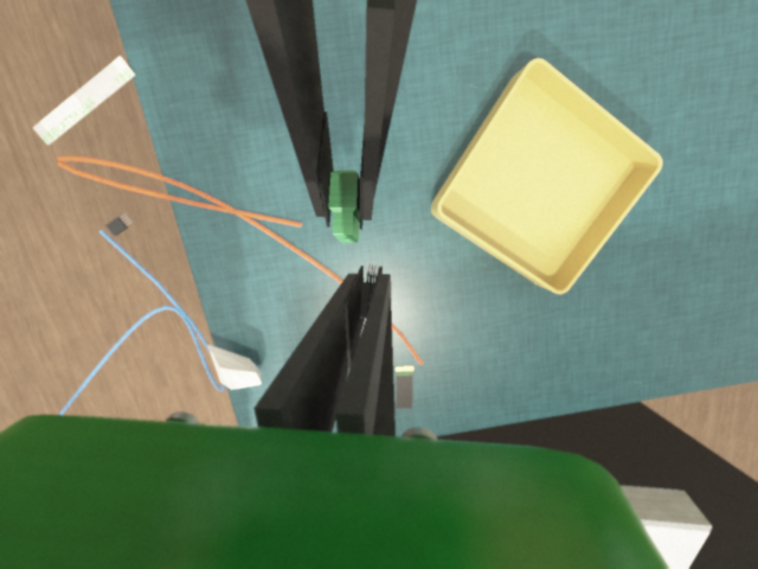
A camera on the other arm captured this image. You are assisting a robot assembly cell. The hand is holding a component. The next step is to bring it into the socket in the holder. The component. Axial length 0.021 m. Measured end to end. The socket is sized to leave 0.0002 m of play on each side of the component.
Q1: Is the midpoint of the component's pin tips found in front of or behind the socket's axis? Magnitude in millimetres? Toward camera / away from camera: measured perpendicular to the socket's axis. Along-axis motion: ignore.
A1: Hard to tell from this view: somewhere between 6.0 mm in front and 4.0 mm behind. A closer look or another angle would help.
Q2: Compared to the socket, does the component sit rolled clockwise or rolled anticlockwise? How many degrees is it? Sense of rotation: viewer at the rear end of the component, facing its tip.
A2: anticlockwise, 21°
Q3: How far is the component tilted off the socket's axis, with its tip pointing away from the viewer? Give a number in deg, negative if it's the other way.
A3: 2
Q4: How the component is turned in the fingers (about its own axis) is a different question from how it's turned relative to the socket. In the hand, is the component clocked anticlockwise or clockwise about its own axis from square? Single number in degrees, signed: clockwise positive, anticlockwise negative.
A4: -21
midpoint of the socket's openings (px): (346, 238)
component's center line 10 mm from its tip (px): (371, 289)
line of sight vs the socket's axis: 78°
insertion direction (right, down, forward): [0.03, -1.00, 0.05]
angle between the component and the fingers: 61°
